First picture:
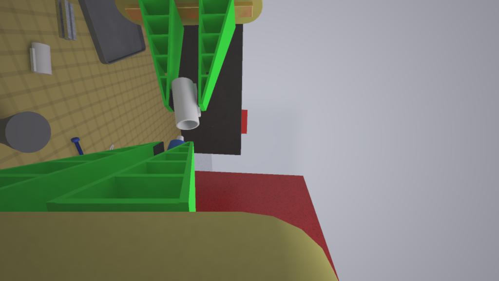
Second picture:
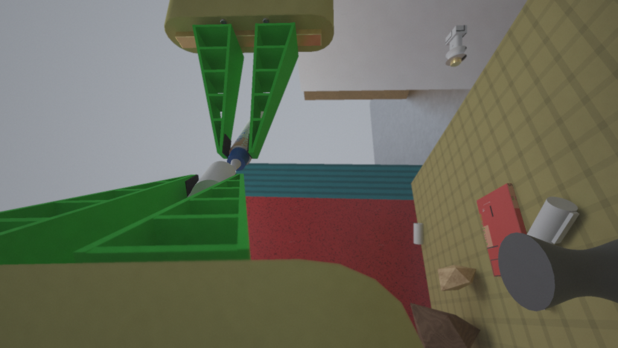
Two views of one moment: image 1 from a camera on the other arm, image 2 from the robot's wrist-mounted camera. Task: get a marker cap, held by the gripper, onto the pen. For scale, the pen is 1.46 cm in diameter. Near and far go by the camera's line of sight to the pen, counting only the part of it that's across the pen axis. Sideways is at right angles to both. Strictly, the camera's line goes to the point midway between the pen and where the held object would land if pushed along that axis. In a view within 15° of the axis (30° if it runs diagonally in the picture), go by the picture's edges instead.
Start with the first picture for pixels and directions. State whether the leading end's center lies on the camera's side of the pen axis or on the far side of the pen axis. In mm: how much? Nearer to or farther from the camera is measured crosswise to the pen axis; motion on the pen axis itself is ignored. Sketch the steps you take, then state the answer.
The first picture: leading end at (187, 125), pen at (180, 137)
The second picture: leading end at (221, 174), pen at (233, 168)
Let g be the gap along the axis, d the offset away from the first picture's camera, and s the offset to the right in the first picture
s ≈ 3.2 mm
In the first picture it looks 10.9 mm out along the axis: 0.82 g - 0.57 d + 0.01 s = 10.9
In the second picture it looks 7.0 mm out along the axis: 0.59 g + 0.45 d + 0.66 s = 7.0
Solving: g = 10.9 mm, d = -3.4 mm
=> camera's side, 3.4 mm
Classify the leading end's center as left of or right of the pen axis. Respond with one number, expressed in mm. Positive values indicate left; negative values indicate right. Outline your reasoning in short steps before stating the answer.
Leading end at (187, 125), pen at (180, 137)
Gap along the axis ≈ 10.8 mm
Pushed straight on, it lands at (185, 135)
Its miss has a component of 4.4 px right
Scale that way ≈ 1.35 px/mm
Offset = 4.4 / 1.35 = 3.3 mm
=> -3.3
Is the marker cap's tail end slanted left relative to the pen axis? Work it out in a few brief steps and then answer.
Leading end at (187, 125)
30 mm back along its center line: (183, 93)
If it were straight, that would be at (193, 99)
The difference has a component of 11.1 px left
At about 1.21 px/mm, that's 11.1 / 1.21 = 9.2 mm
Its tail end leans asin(9.2 / 30) = 18° that way, so its leading end points right
=> yes
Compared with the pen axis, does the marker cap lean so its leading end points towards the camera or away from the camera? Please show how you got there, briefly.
Leading end at (187, 125)
30 mm back along its center line: (183, 93)
If it were straight, that would be at (193, 99)
The difference has a component of 4.1 px towards the camera
At about 0.83 px/mm, that's 4.1 / 0.83 = 4.9 mm
Its tail end leans asin(4.9 / 30) = 9° that way, so its leading end points away from the camera
=> away
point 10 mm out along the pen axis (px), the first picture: (183, 127)
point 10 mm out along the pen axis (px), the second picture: (228, 176)
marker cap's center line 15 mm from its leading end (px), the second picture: (217, 181)
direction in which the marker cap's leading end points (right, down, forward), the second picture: [-0.18, -0.28, 0.94]
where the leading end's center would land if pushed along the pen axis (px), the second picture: (226, 165)
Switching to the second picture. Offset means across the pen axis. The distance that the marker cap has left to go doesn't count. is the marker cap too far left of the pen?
yes
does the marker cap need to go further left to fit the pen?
no
